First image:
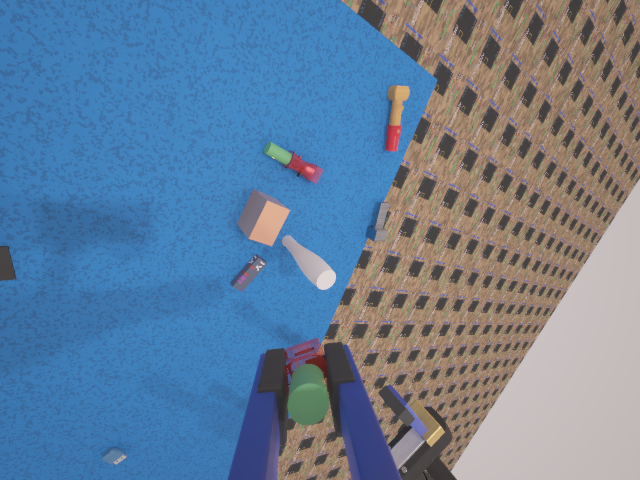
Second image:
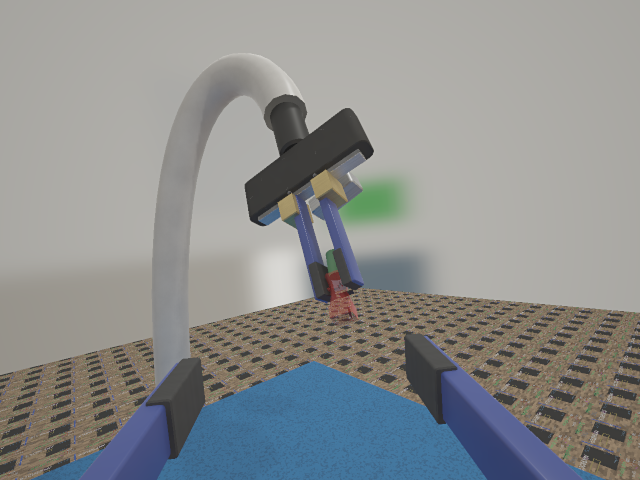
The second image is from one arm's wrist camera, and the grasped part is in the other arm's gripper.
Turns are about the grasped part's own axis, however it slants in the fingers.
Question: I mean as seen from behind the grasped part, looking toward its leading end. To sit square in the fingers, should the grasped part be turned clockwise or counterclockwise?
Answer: clockwise
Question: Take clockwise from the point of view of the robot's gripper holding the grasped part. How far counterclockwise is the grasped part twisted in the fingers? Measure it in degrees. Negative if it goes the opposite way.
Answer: 12.0
